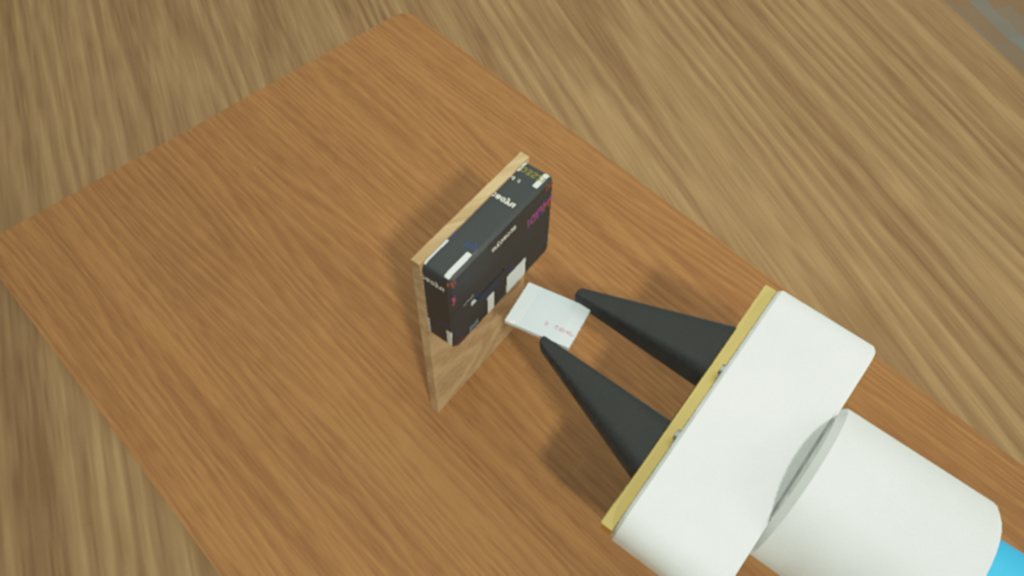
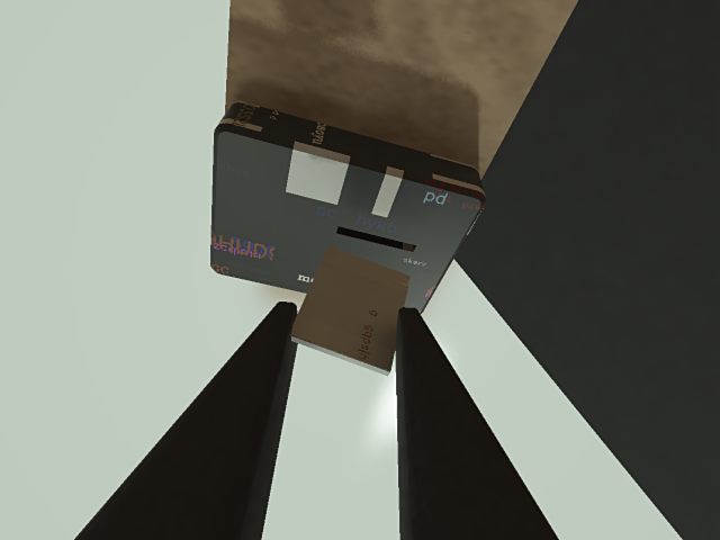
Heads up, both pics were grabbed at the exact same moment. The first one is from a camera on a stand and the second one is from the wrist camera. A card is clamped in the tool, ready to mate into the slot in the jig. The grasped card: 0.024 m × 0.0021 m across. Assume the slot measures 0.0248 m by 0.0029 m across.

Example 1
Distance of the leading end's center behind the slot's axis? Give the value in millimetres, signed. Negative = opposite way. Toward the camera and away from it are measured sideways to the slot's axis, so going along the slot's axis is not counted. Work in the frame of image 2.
-3.6
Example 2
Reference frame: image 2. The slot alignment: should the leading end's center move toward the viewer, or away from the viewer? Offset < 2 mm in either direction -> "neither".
away
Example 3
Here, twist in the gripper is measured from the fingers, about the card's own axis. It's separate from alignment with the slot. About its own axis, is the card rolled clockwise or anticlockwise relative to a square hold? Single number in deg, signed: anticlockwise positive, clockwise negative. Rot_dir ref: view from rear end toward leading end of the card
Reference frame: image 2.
-15
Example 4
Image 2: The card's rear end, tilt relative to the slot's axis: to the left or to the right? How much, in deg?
9° left
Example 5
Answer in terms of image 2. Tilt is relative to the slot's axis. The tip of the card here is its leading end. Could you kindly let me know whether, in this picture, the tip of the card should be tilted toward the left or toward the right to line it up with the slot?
The tip should be tilted toward the left.
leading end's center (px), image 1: [516, 302]
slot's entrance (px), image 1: [488, 286]
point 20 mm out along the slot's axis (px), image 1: [522, 308]
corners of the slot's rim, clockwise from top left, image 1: [504, 267], [504, 270], [471, 305], [471, 302]
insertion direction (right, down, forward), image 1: [-0.80, -0.50, 0.33]
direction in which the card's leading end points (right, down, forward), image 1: [-0.89, -0.38, 0.27]
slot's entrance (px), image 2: [376, 239]
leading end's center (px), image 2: [368, 262]
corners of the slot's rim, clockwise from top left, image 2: [338, 226], [416, 245], [413, 252], [336, 233]
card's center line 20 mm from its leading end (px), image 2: [351, 316]
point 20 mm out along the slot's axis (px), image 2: [374, 286]
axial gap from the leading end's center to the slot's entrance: 14.6 mm
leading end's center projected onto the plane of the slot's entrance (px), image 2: [370, 230]
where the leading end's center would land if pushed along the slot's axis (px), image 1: [491, 286]
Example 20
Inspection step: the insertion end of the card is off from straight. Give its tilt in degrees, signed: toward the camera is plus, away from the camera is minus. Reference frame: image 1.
4°
